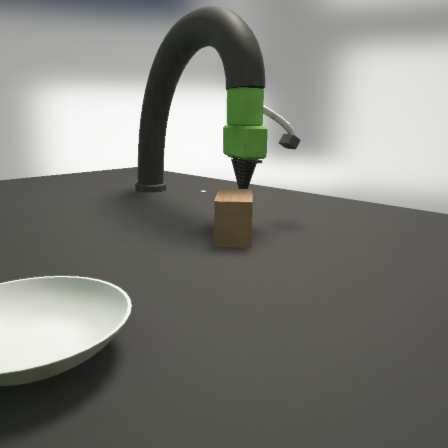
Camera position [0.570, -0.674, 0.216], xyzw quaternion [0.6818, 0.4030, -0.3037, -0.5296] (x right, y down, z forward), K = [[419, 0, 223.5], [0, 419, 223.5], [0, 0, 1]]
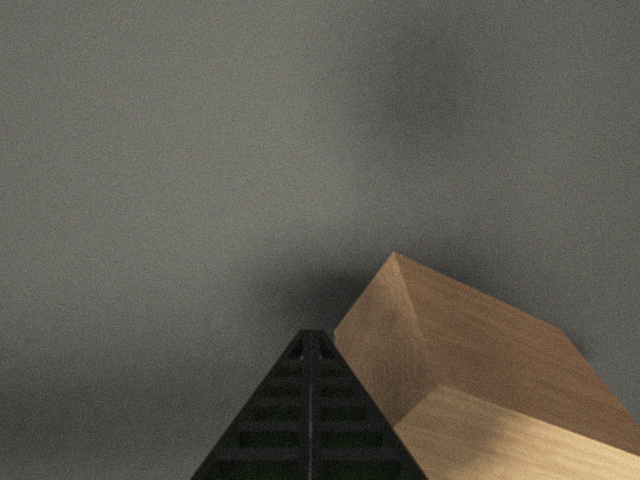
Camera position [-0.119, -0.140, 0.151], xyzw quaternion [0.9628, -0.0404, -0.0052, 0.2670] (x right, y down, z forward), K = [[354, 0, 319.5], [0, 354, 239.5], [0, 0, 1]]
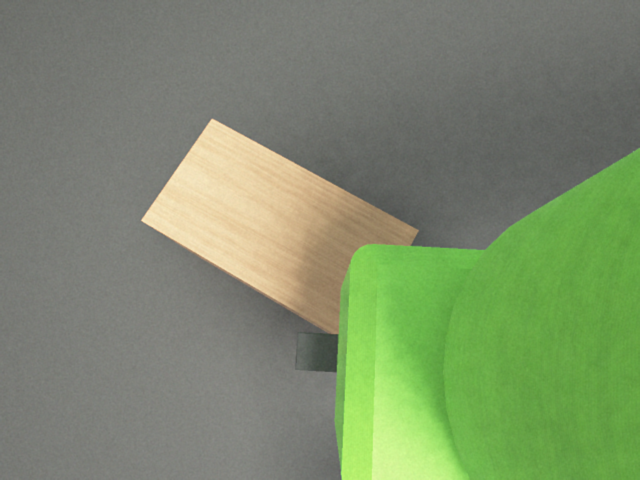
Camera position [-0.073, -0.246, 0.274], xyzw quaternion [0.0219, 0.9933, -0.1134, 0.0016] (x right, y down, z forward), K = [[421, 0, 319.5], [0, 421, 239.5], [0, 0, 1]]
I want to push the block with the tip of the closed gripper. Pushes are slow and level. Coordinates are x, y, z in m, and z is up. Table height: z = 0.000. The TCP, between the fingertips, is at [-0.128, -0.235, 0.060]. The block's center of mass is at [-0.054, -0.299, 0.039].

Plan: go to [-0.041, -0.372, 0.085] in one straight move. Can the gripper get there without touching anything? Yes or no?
No
